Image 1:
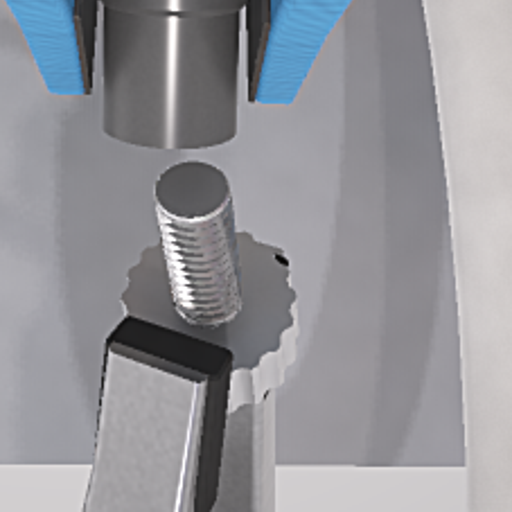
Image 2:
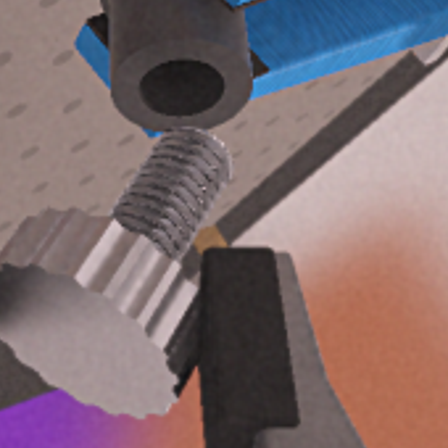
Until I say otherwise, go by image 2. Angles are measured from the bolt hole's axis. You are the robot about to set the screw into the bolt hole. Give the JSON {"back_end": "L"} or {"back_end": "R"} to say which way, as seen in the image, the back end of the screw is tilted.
{"back_end": "L"}

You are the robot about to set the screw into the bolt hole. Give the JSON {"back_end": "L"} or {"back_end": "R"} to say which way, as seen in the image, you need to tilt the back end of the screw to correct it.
{"back_end": "R"}

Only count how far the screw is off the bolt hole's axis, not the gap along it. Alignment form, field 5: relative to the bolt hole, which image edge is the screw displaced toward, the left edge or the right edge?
Right edge

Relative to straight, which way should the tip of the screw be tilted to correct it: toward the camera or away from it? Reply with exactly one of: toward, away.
toward

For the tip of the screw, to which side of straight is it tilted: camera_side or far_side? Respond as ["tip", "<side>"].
["tip", "far_side"]

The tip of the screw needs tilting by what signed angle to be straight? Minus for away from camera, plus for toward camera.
+6°

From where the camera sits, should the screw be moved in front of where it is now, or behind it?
in front

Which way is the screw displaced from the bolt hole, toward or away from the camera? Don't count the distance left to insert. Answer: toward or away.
away
